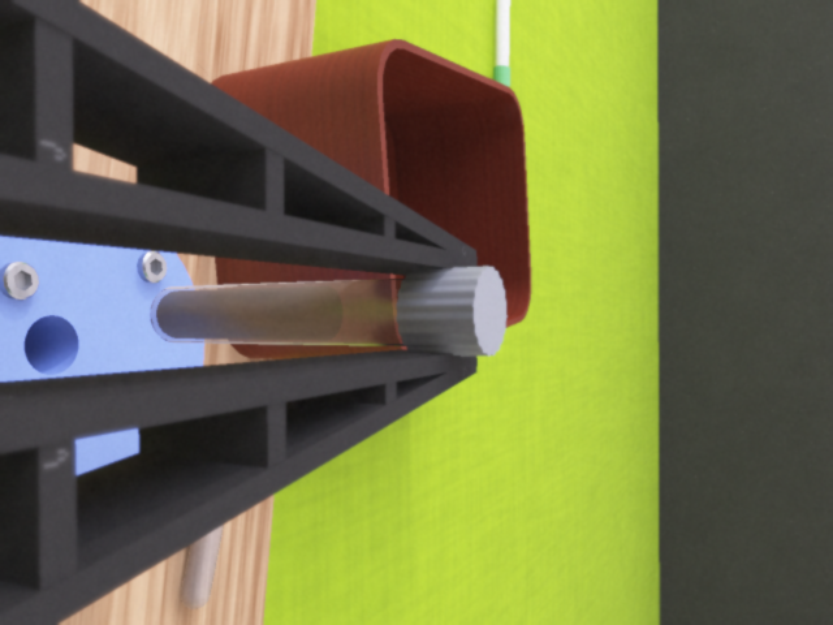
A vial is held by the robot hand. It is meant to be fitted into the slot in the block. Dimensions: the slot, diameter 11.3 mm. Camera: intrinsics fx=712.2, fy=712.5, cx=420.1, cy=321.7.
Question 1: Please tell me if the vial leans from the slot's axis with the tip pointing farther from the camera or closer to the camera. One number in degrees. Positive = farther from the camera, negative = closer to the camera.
0
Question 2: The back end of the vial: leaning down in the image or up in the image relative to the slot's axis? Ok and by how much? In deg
0°
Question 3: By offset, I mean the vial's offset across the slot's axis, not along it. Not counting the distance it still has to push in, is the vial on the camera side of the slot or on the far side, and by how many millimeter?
On the far side, 5 mm.
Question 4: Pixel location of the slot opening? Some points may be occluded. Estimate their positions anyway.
(52, 345)
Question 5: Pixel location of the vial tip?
(169, 314)
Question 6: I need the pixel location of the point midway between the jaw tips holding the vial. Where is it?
(439, 312)
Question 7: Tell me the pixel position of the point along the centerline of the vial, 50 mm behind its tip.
(415, 312)
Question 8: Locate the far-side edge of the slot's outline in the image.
(78, 344)
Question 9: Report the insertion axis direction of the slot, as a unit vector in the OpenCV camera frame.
[-0.89, 0.00, 0.46]
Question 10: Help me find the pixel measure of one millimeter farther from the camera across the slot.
4.8
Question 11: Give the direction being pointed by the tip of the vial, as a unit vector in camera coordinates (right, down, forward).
[-0.89, 0.00, 0.46]
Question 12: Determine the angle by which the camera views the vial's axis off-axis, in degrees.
43°
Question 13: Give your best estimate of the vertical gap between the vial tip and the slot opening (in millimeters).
25 mm
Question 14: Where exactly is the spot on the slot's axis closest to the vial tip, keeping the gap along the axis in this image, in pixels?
(145, 346)
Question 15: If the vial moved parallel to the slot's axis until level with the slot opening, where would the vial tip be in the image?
(78, 315)
